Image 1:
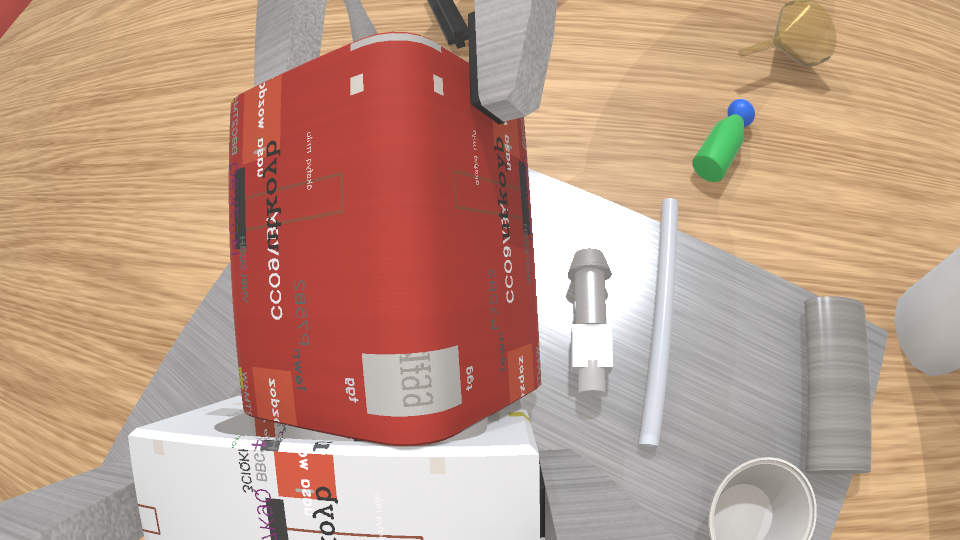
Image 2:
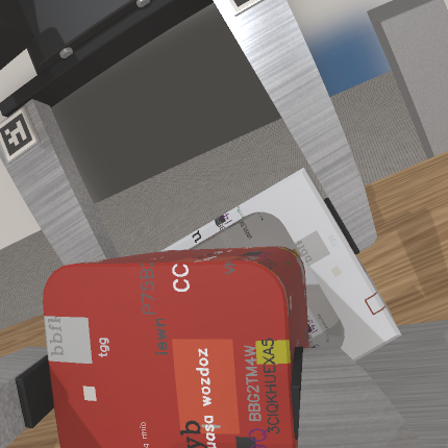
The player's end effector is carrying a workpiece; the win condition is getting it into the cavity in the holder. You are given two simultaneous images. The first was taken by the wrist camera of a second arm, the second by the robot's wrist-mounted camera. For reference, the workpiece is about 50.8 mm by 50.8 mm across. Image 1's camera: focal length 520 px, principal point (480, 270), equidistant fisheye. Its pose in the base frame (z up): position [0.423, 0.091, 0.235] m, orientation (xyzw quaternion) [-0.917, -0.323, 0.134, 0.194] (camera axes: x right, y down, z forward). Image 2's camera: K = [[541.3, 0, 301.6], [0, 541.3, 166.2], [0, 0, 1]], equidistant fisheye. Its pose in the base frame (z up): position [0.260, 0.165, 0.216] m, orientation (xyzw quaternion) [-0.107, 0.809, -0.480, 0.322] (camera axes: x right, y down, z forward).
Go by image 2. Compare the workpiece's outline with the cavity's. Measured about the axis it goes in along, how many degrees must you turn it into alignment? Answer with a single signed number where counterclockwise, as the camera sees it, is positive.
+27 degrees
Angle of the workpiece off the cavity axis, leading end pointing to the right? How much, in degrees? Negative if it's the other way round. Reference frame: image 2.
+1
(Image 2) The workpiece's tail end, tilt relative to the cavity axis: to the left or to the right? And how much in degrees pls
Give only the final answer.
1° left
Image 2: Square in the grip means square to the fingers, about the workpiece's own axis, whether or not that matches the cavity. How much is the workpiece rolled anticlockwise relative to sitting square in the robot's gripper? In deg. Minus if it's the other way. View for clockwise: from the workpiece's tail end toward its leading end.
0
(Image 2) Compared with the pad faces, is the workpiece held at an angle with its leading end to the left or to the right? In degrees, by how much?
2° right
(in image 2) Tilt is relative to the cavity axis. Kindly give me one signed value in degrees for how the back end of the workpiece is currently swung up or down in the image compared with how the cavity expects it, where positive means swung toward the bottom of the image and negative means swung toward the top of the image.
-4°
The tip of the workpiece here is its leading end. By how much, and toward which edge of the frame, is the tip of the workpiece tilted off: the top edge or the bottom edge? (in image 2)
4° toward the bottom edge
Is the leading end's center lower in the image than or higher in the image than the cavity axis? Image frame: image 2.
lower
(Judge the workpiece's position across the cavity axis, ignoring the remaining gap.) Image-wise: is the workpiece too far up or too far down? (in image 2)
Too far down
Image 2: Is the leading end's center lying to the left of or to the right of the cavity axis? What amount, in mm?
4.4 mm left
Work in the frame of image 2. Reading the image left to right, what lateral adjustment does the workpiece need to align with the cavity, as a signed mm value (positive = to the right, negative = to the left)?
+4.4 mm
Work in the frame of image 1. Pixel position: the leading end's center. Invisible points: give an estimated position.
(396, 400)
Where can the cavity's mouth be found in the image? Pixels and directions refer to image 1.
(366, 410)
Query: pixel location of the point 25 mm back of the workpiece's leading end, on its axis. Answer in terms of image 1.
(387, 283)
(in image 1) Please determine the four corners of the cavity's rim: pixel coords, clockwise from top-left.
(197, 431), (299, 390), (490, 390), (485, 441)
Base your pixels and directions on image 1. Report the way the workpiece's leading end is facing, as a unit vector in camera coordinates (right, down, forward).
[0.06, 1.00, -0.01]
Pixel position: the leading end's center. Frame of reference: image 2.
(226, 329)
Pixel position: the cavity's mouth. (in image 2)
(241, 314)
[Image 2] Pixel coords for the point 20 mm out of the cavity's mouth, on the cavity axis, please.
(229, 330)
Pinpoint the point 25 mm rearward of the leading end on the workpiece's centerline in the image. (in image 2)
(208, 346)
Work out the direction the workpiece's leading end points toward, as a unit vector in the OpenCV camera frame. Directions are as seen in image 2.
[0.06, 0.10, 0.99]
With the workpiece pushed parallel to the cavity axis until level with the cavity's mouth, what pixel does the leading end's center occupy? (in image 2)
(227, 327)
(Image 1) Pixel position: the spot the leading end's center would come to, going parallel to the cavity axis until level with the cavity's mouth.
(396, 409)
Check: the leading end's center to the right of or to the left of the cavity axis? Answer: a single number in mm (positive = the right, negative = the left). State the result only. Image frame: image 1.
+6.4
